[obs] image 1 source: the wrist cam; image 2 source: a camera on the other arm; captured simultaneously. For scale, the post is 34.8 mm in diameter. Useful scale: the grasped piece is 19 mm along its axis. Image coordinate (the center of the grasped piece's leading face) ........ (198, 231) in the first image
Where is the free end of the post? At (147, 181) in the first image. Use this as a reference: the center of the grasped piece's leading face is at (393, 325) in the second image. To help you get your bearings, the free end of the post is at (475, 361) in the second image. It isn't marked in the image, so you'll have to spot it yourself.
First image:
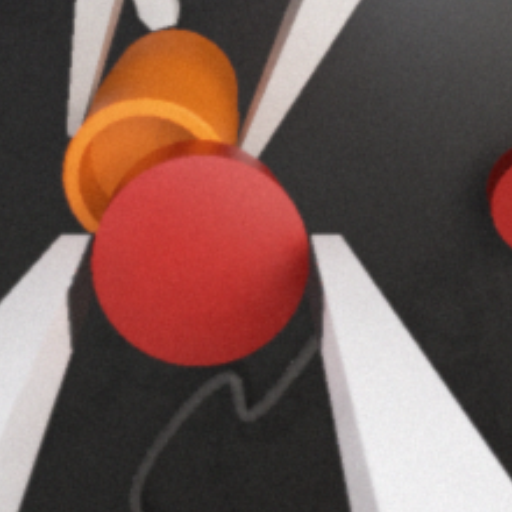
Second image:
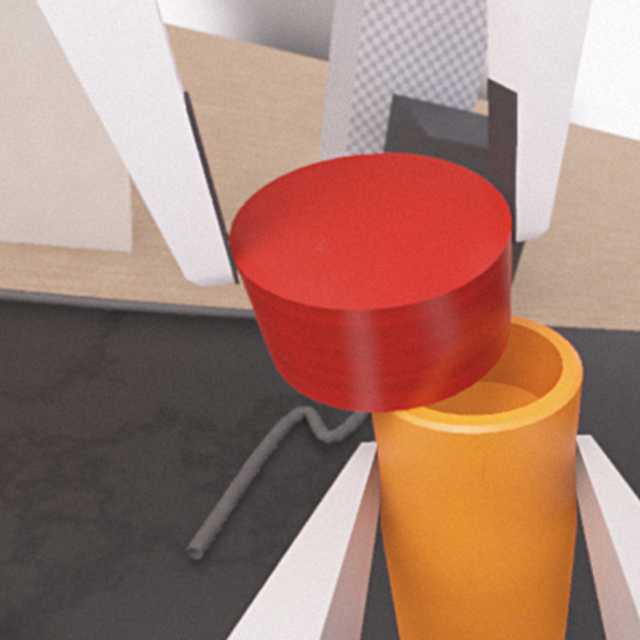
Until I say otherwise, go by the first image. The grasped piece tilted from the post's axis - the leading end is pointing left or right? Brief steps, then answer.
Leading end at (198, 231)
10 mm back along its center line: (200, 246)
If it were straight, that would be at (196, 255)
The difference has a component of 2.2 px right
At about 5.24 px/mm, that's 2.2 / 5.24 = 0.4 mm
Its back end leans asin(0.4 / 10) = 2° that way, so its leading end points left
So: left
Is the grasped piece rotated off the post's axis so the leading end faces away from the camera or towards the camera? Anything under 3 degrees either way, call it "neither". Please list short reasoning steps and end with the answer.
Leading end at (198, 231)
10 mm back along its center line: (200, 246)
If it were straight, that would be at (196, 255)
The difference has a component of 9.0 px towards the camera
At about 4.72 px/mm, that's 9.0 / 4.72 = 1.9 mm
Its back end leans asin(1.9 / 10) = 11° that way, so its leading end points away from the camera
So: away
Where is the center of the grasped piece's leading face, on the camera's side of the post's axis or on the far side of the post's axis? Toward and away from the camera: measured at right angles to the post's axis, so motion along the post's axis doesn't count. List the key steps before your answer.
The first image: leading end at (198, 231), post at (147, 181)
The second image: leading end at (393, 325), post at (475, 361)
Let g be the gap along the axis, d the offset away from the first image's camera, and s the offset to the right in the first image
s ≈ 12.4 mm
In the first image it looks 6.9 mm out along the axis: 0.4 g + 0.91 d - 0.1 s = 6.9
In the second image it looks 6.2 mm out along the axis: 0.84 g + 0.54 d - 0.07 s = 6.2
Solving: g = 3.7 mm, d = 7.3 mm
So: far side
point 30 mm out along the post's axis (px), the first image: (125, 251)
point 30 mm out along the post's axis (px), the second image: (469, 173)
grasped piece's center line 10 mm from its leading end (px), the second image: (384, 275)
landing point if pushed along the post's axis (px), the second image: (395, 345)
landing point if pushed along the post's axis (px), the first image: (199, 223)
